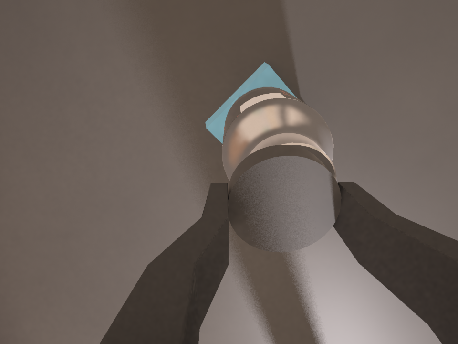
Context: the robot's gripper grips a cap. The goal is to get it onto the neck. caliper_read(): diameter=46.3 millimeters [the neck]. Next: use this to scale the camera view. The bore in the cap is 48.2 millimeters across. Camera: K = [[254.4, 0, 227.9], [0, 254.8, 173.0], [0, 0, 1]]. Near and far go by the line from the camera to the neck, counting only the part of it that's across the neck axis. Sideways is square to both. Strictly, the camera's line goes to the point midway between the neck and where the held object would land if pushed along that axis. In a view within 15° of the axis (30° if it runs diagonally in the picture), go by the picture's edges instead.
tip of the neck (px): [291, 186]
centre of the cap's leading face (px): [278, 192]
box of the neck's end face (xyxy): [247, 145, 335, 222]
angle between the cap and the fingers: 3°
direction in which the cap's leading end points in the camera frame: [0.01, -0.42, 0.91]
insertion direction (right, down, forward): [0.01, -0.42, 0.91]
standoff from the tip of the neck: 3 mm
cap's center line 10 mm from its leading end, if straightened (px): [281, 203]
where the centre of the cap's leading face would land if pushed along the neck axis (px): [277, 190]
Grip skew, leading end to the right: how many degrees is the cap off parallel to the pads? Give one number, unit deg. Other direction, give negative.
2
